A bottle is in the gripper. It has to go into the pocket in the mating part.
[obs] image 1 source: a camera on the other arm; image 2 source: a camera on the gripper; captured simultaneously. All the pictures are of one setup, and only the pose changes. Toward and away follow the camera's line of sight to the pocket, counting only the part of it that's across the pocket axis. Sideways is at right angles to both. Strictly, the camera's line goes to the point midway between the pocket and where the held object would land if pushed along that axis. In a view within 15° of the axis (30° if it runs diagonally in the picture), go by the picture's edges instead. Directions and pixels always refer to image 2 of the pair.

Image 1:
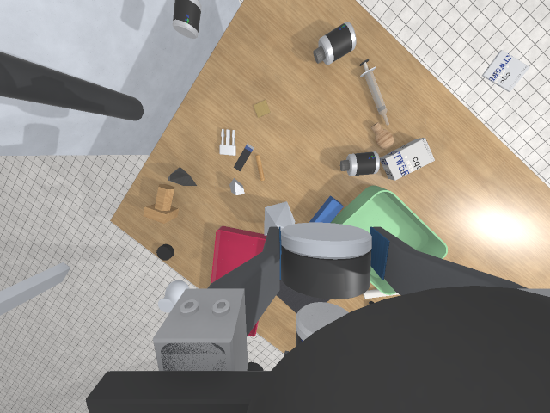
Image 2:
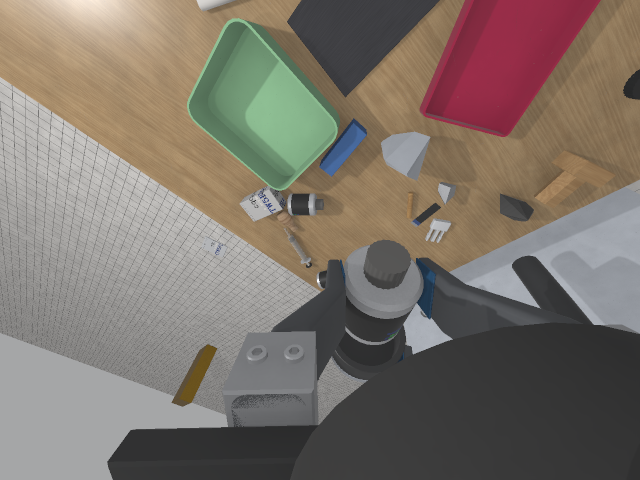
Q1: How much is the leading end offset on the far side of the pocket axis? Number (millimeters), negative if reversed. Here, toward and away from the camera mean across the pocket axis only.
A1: -1

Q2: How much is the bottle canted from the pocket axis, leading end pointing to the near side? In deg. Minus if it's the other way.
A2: 0

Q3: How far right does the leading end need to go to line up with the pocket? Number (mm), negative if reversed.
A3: 2
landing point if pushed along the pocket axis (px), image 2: (363, 330)

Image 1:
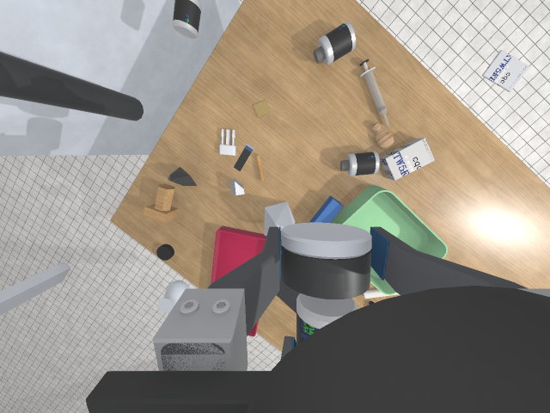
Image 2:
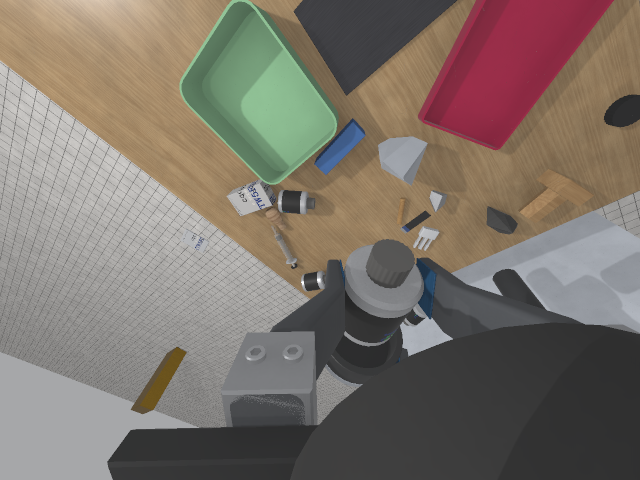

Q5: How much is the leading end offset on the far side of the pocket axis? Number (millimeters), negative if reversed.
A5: 0

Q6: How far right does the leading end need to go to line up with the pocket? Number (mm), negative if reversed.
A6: 3
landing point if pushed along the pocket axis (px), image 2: (358, 326)
